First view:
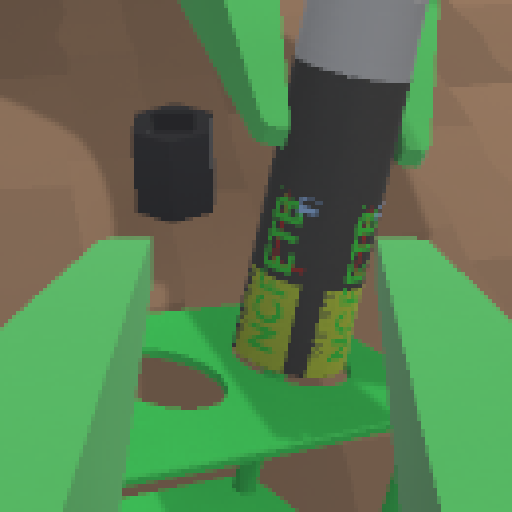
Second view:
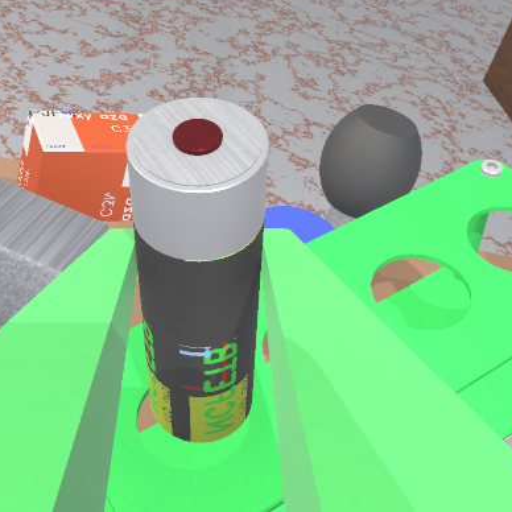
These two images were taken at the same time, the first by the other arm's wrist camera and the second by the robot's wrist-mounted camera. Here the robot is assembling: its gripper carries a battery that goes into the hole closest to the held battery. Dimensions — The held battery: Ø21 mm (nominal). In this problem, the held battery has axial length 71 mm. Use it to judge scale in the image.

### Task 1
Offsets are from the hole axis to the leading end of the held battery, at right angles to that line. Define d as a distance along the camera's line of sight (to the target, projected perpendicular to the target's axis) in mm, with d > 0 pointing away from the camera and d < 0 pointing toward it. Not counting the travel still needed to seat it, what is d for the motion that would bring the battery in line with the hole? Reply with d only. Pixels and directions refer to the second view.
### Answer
-3.3
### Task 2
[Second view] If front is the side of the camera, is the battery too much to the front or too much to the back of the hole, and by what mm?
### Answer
Too much to the back, 3.3 mm.
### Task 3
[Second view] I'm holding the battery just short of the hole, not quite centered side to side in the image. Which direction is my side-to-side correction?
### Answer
Leftward.
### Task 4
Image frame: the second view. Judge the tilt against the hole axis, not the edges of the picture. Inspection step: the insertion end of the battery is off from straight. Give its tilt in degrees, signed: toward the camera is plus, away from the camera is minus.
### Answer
-2.3°
